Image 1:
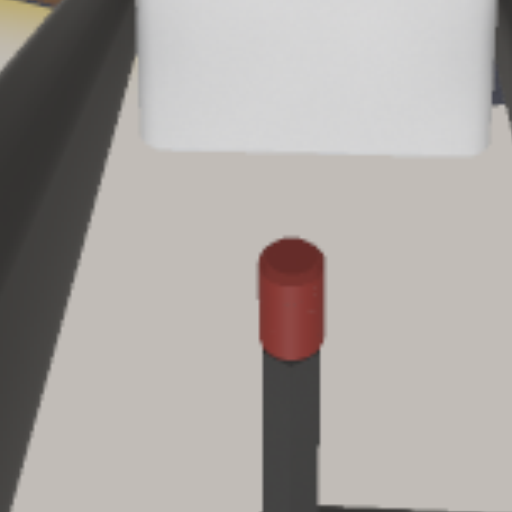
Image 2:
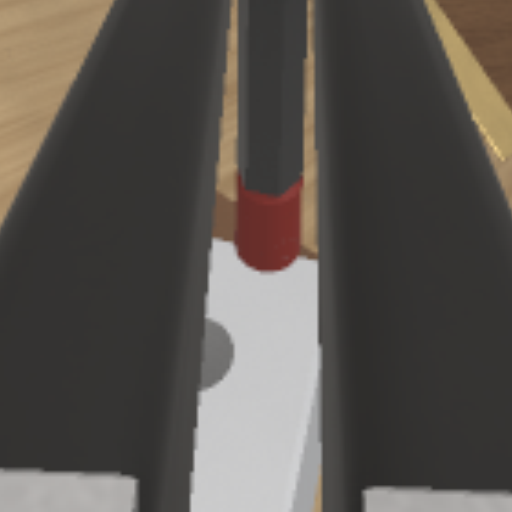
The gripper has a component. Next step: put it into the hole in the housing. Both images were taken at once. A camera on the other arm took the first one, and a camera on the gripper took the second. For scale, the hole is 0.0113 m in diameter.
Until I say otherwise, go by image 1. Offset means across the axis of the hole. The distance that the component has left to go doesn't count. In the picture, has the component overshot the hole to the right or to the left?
It has overshot to the left.
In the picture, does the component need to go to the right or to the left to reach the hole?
It needs to go to the right.
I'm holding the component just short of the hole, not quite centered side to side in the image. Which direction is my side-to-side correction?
Rightward.
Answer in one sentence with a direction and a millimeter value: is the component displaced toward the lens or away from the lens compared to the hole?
It is displaced 9.9 mm toward the lens.
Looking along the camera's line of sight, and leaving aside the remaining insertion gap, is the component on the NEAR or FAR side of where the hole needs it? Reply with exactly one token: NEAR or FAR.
NEAR
